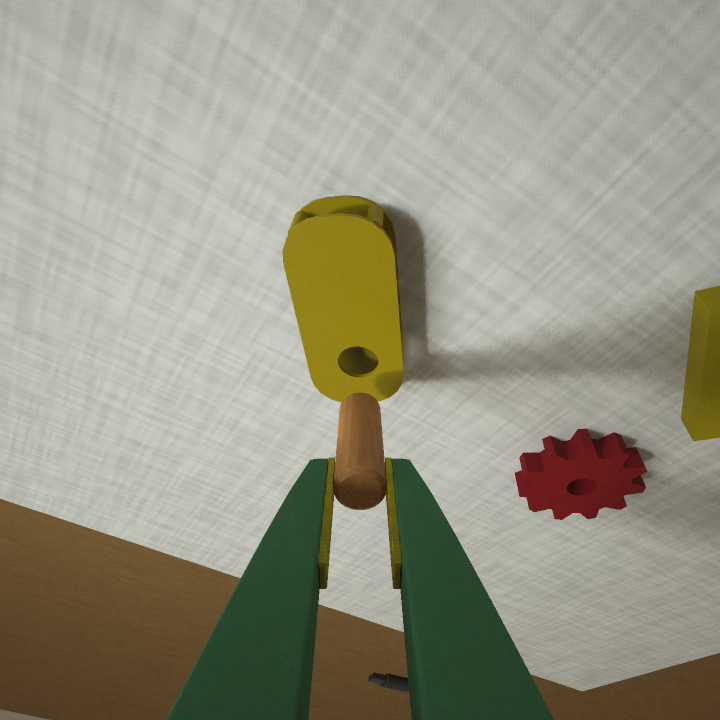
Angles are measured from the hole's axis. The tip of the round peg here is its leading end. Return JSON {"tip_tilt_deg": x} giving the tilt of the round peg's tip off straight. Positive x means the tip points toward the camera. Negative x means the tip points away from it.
{"tip_tilt_deg": -19.1}

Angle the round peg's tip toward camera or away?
toward

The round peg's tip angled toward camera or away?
away

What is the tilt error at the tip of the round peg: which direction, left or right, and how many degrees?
Left, 2.4°

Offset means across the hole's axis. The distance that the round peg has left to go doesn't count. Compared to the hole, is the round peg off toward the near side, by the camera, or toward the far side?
Toward the far side, 7.6 mm.

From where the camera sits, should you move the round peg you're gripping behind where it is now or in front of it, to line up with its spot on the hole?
In front

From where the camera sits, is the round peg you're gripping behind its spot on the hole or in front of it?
Behind

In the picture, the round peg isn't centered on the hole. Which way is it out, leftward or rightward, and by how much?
Rightward, 2.3 mm

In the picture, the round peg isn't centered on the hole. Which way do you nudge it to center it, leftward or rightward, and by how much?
Leftward, 2.3 mm
